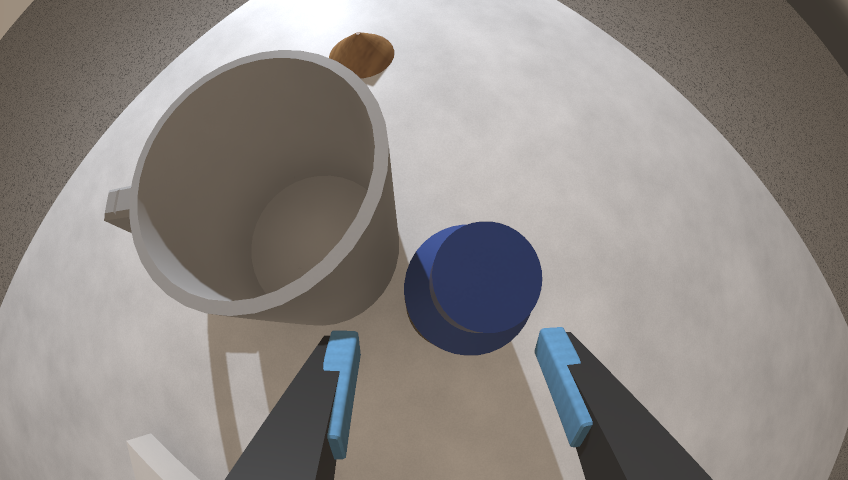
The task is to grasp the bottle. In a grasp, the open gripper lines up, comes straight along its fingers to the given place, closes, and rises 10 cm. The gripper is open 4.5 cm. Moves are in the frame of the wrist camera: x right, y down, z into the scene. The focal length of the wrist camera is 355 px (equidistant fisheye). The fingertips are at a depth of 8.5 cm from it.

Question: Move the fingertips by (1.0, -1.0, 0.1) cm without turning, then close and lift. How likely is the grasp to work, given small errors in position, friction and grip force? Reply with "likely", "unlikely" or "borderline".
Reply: borderline

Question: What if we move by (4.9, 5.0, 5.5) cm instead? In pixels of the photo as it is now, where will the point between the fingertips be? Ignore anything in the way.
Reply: (548, 409)

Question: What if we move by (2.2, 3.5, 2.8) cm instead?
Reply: (505, 412)

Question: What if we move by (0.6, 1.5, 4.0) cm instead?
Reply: (458, 352)

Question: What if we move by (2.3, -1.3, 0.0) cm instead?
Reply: (541, 291)

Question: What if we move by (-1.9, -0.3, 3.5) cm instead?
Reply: (387, 307)

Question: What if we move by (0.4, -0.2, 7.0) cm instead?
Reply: (448, 294)

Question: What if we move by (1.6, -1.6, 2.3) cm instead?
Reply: (495, 270)

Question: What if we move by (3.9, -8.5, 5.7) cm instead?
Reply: (528, 103)
